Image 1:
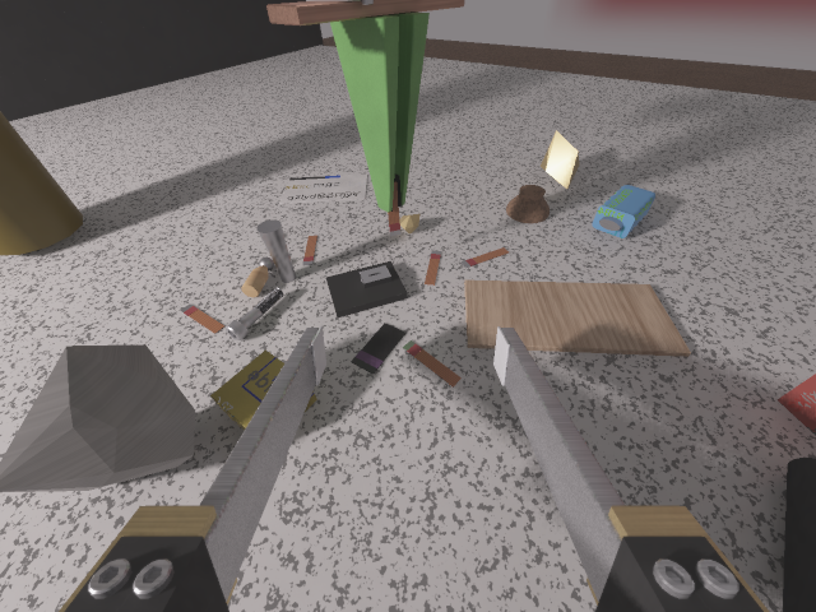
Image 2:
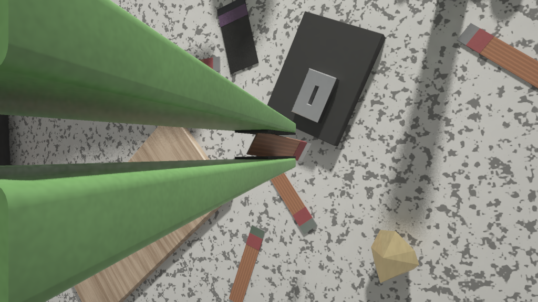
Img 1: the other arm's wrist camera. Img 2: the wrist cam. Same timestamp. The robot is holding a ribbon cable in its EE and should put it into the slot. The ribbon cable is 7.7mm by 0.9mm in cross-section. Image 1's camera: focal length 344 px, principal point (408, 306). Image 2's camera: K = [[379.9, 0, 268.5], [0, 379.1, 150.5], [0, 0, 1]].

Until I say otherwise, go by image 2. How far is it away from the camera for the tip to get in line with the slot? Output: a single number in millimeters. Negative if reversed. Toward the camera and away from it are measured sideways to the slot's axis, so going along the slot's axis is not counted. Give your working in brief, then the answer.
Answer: Image 2: tip at (305, 151), slot at (313, 94)
Image 1: tip at (395, 235), slot at (374, 273)
Let g be the gap along the axis, d the offset away from image 2's camera, and s the offset downward in image 2
s ≈ 22.8 mm
In image 2 it looks -7.2 mm out along the axis: 0.38 g + 0.91 d - 0.17 s = -7.2
In image 1 it looks 25.4 mm out along the axis: 0.77 g - 0.61 d + 0.19 s = 25.4
Solving: g = 18.4 mm, d = -11.3 mm
=> +11.3

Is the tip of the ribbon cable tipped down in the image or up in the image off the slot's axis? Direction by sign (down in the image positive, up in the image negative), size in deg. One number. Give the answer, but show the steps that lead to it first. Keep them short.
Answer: Tip at (305, 151)
30 mm back along its center line: (269, 145)
If it were straight, that would be at (271, 149)
The difference has a component of 2.5 px up in the image
At about 3.2 px/mm, that's 2.5 / 3.2 = 0.8 mm
Its tail end leans asin(0.8 / 30) = 2° that way, so its tip points down in the image
=> +2

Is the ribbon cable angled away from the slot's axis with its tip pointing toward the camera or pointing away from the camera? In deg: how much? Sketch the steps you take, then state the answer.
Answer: If it were straight, the ribbon cable would be seen about 21° from end-on
It's seen about 23° from end-on
Its tail end leans 23 - 21 = 2° away from the camera, so its tip points toward the camera
=> 2 deg toward

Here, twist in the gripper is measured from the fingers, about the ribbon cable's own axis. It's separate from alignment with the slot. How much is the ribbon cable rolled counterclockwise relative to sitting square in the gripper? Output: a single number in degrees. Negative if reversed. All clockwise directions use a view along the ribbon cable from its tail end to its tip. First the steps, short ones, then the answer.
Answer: Across its tip, its midline runs from (301, 160) to (310, 143)
Square in the fingers, that would run from (305, 161) to (306, 141)
So it's rolled about 28° clockwise
=> -28
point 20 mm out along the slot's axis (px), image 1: (371, 251)
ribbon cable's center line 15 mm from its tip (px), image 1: (393, 217)
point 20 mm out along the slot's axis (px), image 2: (295, 86)
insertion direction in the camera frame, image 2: [0.44, 0.03, 0.90]
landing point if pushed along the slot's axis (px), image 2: (321, 153)
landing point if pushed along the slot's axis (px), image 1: (397, 255)

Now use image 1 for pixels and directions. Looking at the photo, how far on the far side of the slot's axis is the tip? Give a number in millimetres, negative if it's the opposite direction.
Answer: +18.4

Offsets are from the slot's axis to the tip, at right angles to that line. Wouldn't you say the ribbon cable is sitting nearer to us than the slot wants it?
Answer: No
